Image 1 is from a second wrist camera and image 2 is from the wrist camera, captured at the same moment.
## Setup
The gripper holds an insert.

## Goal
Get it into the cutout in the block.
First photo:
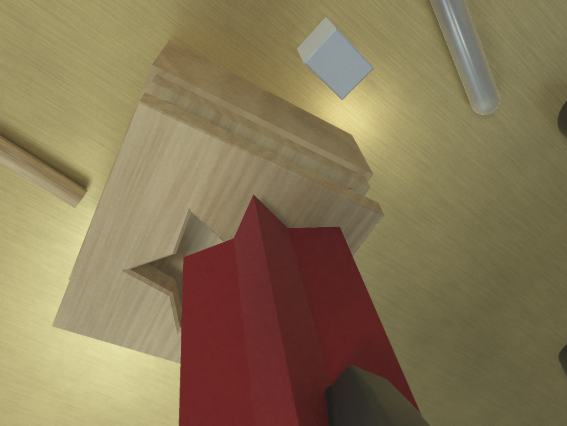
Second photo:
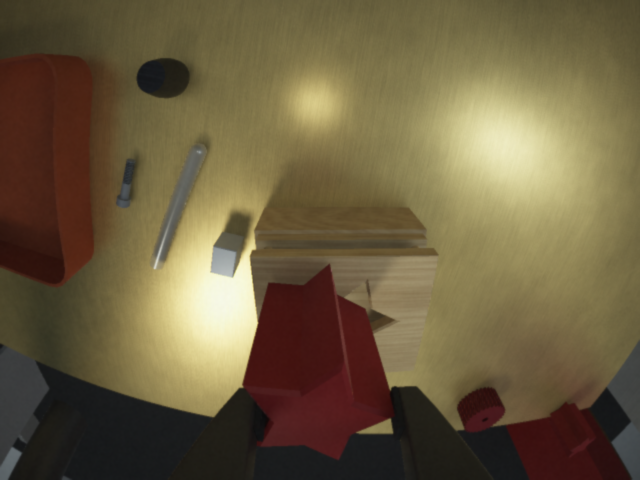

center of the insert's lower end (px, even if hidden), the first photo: (265, 258)
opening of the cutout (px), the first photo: (209, 279)
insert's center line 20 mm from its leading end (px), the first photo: (275, 311)
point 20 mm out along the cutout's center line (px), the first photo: (204, 330)
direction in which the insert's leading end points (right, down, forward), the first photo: [-0.15, -0.58, 0.80]
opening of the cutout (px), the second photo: (347, 323)
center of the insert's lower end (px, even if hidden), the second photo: (313, 308)
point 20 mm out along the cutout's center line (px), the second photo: (351, 353)
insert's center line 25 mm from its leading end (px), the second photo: (313, 342)
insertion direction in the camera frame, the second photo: [-0.01, -0.41, 0.91]
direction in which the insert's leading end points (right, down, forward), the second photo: [-0.03, -0.31, 0.95]
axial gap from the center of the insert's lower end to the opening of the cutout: 2.3 mm
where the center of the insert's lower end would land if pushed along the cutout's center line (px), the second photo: (313, 305)
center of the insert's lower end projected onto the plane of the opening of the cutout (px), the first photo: (265, 253)
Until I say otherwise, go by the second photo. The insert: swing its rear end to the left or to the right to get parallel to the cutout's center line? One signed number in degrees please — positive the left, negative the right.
1
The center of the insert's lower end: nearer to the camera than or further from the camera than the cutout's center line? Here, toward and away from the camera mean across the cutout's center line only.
nearer
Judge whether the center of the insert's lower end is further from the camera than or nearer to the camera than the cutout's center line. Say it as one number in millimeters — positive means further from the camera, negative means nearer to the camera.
-11.4
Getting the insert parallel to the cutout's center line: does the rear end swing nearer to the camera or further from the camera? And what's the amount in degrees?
6 degrees further
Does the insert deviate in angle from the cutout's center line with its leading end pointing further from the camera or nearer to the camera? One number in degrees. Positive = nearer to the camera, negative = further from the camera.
-6
